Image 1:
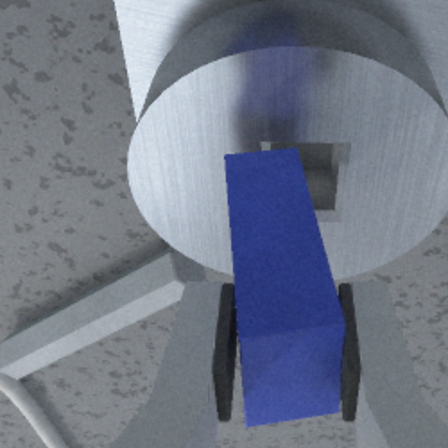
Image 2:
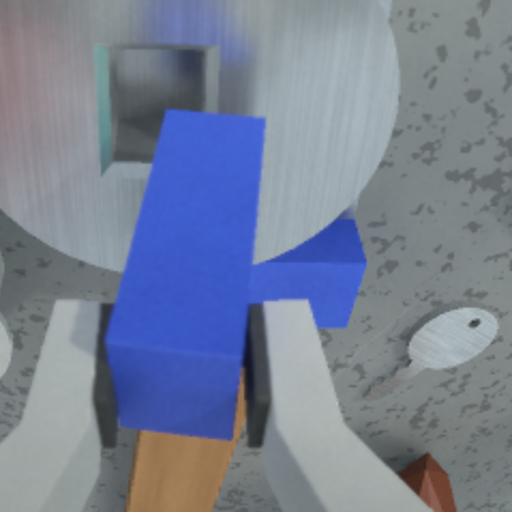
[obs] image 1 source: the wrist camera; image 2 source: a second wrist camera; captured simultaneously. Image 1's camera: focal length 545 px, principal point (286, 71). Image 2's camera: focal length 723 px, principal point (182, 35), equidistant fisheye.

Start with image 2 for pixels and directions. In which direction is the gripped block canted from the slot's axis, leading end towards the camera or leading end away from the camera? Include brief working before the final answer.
If it were straight, the gripped block would be seen about 37° from end-on
It's seen about 43° from end-on
Its tail end leans 43 - 37 = 6° away from the camera, so its leading end points towards the camera
Final answer: towards
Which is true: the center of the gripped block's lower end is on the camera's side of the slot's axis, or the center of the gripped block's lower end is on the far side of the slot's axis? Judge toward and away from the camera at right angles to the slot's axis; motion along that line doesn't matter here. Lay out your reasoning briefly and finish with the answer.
Image 2: leading end at (214, 165), slot at (157, 115)
Image 1: leading end at (262, 190), slot at (304, 184)
Let g be the gap along the axis, d the offset away from image 2's camera, and s the offset to the right in image 2
s ≈ 9.5 mm
In image 2 it looks 7.6 mm out along the axis: 0.54 g + 0.84 d - 0.06 s = 7.6
In image 1 it looks 1.1 mm out along the axis: 0.73 g - 0.69 d - 0.02 s = 1.1
Solving: g = 6.8 mm, d = 5.3 mm
Final answer: far side
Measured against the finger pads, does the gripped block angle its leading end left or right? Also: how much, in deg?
right, 8°
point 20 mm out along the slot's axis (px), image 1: (306, 256)
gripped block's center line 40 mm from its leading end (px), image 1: (290, 360)
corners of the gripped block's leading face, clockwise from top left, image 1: (224, 153), (296, 146), (296, 224), (230, 231)
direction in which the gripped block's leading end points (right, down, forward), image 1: [-0.15, -0.47, 0.87]
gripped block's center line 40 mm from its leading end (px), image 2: (177, 376)
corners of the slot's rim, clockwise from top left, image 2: (106, 54), (207, 55), (203, 170), (111, 169)
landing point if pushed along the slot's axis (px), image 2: (213, 141)
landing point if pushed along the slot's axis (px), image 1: (263, 168)
